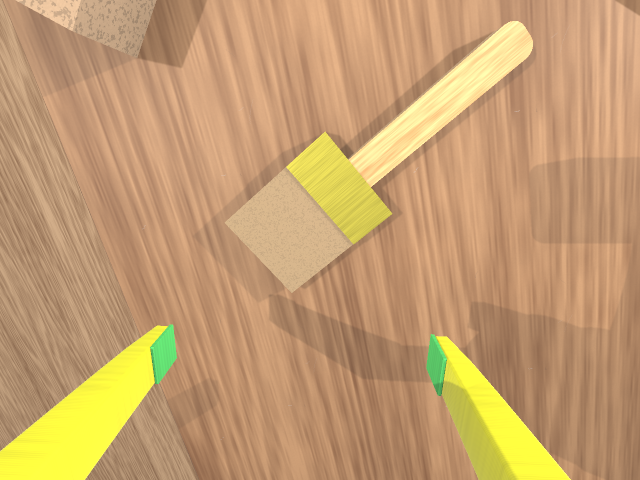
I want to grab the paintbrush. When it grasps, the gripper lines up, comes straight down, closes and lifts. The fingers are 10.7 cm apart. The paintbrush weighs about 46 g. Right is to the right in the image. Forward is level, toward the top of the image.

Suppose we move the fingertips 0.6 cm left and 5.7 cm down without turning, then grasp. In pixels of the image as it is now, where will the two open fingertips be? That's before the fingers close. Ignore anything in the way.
(207, 285) and (390, 291)

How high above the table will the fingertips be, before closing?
0.6 cm

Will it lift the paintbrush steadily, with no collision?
No

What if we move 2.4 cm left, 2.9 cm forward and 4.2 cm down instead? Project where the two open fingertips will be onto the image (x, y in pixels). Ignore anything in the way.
(159, 246) and (364, 253)

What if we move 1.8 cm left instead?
(133, 340) and (384, 350)

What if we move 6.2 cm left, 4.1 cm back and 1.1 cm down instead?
(72, 397) and (286, 407)

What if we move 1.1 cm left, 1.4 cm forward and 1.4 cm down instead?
(160, 296) and (396, 304)
